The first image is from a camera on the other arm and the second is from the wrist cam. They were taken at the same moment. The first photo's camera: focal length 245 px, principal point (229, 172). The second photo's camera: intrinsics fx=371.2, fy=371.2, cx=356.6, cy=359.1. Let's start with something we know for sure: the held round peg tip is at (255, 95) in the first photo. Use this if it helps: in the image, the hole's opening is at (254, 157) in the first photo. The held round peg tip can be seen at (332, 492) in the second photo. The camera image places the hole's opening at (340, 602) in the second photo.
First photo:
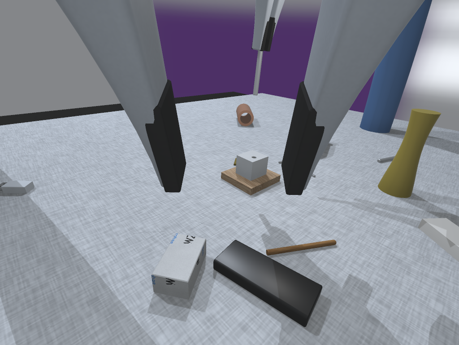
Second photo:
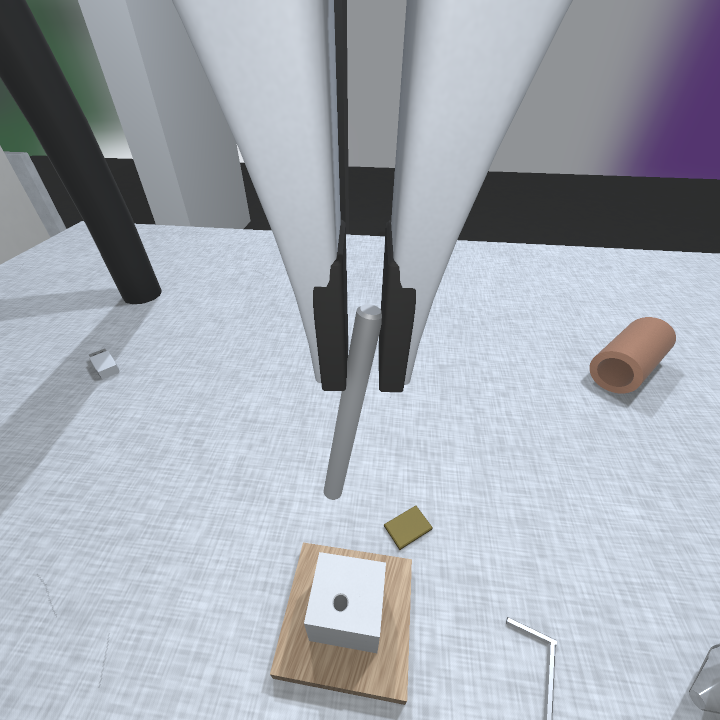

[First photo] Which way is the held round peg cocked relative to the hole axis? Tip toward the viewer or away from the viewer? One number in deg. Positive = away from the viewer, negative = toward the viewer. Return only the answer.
-10
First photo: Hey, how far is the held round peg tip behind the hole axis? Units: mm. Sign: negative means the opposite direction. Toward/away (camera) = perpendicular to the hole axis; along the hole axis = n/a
3.0
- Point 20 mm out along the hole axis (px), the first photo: (255, 143)
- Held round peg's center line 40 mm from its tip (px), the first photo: (259, 59)
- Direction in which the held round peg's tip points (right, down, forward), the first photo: [-0.09, 0.95, 0.30]
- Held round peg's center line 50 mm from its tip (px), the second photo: (358, 370)
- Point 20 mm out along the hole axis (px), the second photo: (339, 586)
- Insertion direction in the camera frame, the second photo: [0.00, 0.76, 0.65]
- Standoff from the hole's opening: 80.3 mm
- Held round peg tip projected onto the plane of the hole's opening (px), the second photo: (339, 585)
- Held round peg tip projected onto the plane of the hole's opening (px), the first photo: (249, 156)
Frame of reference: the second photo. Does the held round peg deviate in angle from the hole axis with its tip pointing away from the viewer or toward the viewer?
Toward
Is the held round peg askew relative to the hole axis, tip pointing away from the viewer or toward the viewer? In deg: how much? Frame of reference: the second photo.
Toward, 3°
